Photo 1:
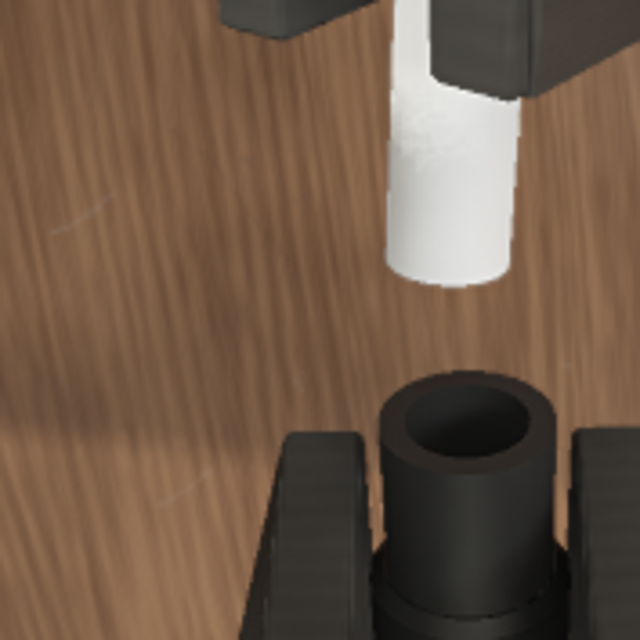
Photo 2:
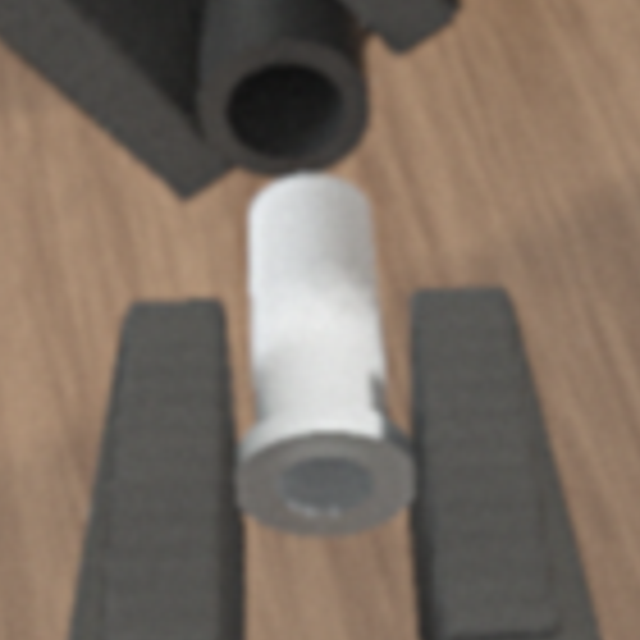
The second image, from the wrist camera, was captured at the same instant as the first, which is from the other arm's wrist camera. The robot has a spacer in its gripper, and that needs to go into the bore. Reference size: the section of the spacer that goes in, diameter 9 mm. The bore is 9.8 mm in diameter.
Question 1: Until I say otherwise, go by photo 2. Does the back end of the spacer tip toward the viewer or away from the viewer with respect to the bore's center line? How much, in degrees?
7° away

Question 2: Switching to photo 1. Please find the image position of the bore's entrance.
(467, 420)

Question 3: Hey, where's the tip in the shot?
(447, 259)

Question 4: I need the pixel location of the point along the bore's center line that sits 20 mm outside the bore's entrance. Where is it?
(463, 187)

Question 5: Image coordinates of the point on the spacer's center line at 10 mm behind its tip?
(454, 129)

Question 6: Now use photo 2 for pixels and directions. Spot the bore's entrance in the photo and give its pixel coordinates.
(285, 112)

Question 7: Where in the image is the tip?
(311, 218)

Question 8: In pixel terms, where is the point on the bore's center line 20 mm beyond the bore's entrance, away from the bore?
(289, 274)

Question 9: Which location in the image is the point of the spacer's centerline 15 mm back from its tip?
(319, 374)

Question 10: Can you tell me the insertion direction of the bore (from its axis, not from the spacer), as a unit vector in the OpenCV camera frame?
[-0.05, -0.63, 0.78]

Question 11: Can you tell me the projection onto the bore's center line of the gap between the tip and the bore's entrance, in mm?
13.5

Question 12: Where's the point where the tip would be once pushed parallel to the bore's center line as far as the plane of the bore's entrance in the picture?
(307, 113)

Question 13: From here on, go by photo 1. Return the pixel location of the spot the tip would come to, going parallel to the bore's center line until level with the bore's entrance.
(451, 411)

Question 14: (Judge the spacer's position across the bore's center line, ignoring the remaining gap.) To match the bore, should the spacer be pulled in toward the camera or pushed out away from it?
Pulled in

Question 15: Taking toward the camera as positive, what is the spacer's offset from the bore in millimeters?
-1.2 mm
